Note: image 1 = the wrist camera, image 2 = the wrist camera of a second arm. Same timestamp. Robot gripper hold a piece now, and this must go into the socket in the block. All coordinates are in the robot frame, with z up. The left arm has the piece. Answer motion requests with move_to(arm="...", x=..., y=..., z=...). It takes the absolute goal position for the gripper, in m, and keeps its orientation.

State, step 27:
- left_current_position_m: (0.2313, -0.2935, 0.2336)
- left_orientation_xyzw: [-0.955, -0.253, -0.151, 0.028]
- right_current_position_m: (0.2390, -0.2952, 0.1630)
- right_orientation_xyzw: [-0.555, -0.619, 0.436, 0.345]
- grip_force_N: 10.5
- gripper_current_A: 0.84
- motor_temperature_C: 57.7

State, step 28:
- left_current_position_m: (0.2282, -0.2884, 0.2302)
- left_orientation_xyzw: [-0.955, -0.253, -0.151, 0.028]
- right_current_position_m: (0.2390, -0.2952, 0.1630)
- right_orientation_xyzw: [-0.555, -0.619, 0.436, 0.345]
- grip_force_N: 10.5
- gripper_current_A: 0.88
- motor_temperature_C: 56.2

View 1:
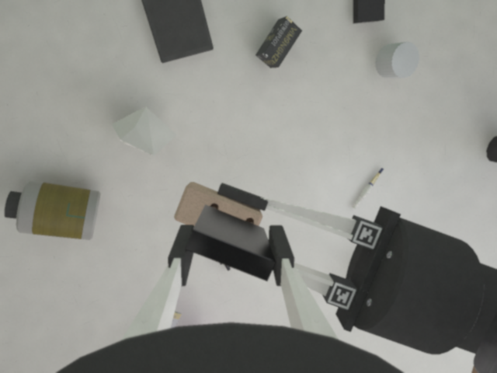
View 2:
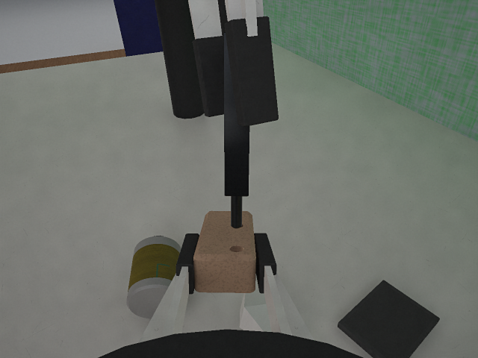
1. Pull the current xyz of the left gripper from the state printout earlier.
(0.2282, -0.2884, 0.2302)
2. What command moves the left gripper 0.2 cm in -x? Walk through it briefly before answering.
Now at (0.2282, -0.2884, 0.2302)
Move by (-0.0020, 0.0000, 0.0000)
x: 0.2282 - 0.0020 = 0.2262
y: -0.2884 + 0.0000 = -0.2884
z: 0.2302 + 0.0000 = 0.2302
Answer: move_to(arm="left", x=0.2262, y=-0.2884, z=0.2302)
